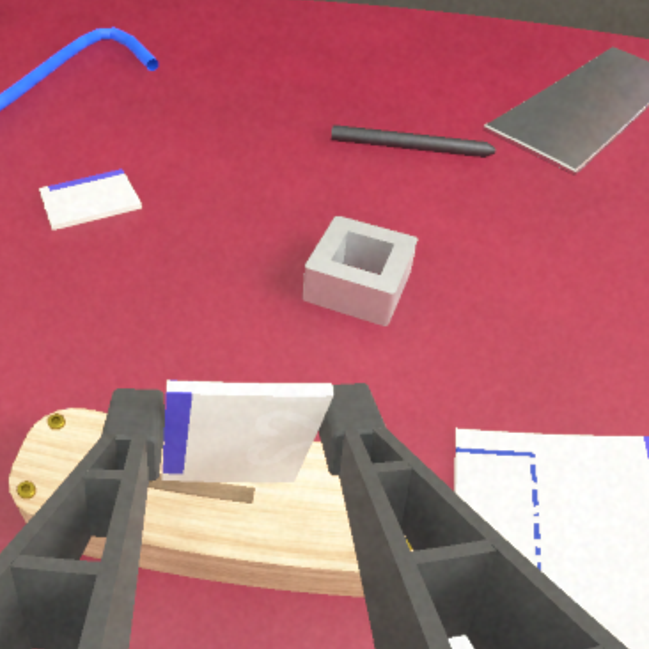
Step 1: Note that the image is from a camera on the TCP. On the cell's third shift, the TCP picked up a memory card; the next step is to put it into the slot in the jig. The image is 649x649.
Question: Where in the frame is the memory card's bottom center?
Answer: x=228, y=477

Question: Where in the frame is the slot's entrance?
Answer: x=190, y=486

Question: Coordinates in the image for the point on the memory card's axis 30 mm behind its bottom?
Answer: x=249, y=395

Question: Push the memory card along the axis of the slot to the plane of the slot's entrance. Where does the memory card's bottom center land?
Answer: x=227, y=506

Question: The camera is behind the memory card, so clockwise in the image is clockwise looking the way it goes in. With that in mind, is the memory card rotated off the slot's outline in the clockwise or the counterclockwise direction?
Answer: It's rotated off in the counterclockwise direction.

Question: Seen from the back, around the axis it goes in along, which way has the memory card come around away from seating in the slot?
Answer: Counterclockwise

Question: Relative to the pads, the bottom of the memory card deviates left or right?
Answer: Left

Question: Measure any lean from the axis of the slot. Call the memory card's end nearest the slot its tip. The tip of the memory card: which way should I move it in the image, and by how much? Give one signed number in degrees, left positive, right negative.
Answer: -5°

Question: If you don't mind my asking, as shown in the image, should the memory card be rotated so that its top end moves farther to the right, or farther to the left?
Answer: Its top end should move 5° farther to the left.

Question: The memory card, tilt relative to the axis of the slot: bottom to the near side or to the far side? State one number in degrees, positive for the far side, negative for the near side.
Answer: +6

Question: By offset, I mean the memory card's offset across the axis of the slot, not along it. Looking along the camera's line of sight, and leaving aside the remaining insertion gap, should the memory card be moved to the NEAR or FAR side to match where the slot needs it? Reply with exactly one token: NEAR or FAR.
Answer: FAR

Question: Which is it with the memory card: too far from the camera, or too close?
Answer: Too close to the camera, 5.1 mm.

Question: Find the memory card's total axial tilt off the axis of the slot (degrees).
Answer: 8°
